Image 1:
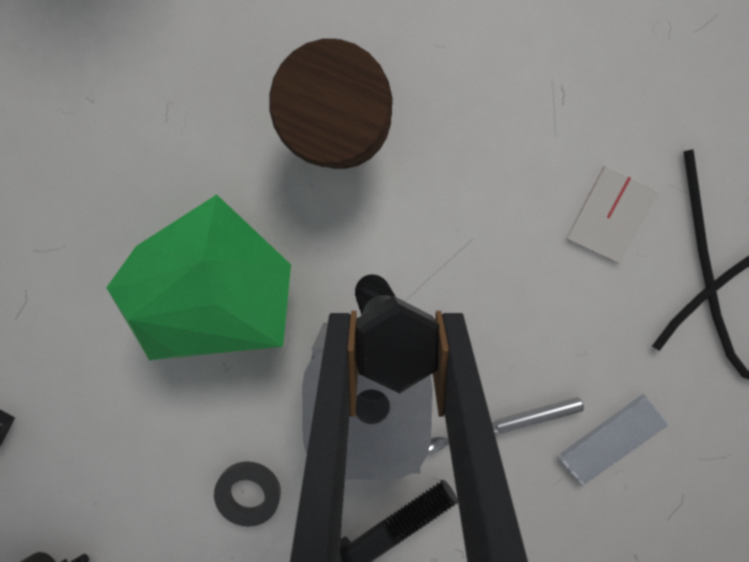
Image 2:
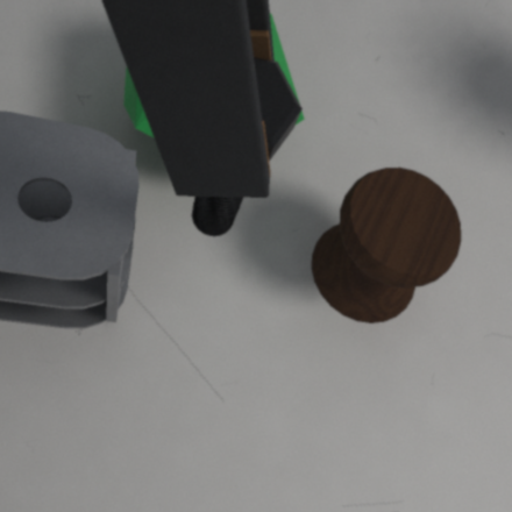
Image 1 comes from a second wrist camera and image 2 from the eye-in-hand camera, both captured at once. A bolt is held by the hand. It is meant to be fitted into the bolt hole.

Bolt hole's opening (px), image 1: [371, 406]
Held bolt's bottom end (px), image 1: [371, 290]
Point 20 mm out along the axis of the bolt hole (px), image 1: [369, 431]
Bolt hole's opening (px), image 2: [45, 199]
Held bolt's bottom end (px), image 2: [212, 217]
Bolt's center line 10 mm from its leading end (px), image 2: [217, 203]
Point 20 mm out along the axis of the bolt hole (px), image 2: [39, 157]
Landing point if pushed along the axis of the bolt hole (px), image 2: [209, 227]
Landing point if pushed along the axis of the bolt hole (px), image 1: [372, 287]
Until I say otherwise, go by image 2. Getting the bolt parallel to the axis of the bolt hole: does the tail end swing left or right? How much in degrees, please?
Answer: 2° right
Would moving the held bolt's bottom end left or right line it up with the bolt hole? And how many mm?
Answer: 44 mm left
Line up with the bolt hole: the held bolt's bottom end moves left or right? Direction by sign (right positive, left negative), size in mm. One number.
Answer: -44
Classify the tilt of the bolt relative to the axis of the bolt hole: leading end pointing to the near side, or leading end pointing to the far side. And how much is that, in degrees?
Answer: 7° to the far side
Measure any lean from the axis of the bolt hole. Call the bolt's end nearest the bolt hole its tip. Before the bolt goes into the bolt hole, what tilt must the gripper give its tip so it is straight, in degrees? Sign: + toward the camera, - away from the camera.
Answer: +7°
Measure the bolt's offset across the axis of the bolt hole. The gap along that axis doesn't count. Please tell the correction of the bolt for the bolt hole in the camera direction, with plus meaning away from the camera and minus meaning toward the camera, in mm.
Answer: +2 mm
